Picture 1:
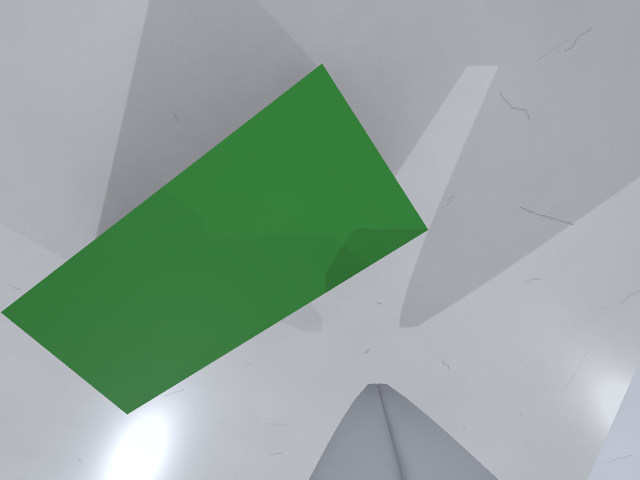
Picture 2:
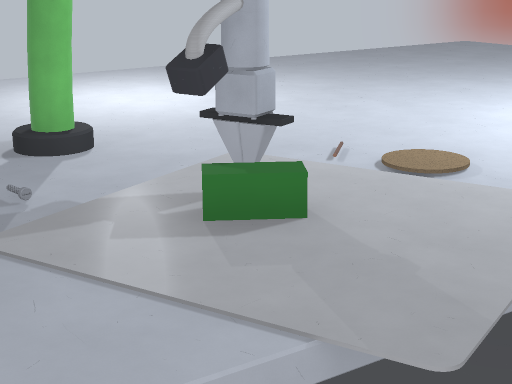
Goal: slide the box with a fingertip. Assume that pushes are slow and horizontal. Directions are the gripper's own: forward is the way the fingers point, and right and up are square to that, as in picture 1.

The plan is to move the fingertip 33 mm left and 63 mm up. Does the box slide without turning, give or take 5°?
No.
